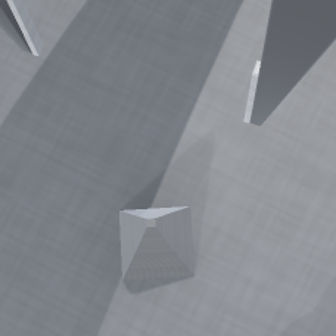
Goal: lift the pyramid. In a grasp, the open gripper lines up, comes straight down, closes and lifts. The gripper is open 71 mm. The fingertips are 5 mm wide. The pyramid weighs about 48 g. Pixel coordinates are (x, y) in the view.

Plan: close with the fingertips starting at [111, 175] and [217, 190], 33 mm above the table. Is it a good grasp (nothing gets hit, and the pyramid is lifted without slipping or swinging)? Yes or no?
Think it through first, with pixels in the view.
Way in: clear.
Between the pads: nothing. They close 18 mm to the side of it.
Answer: No
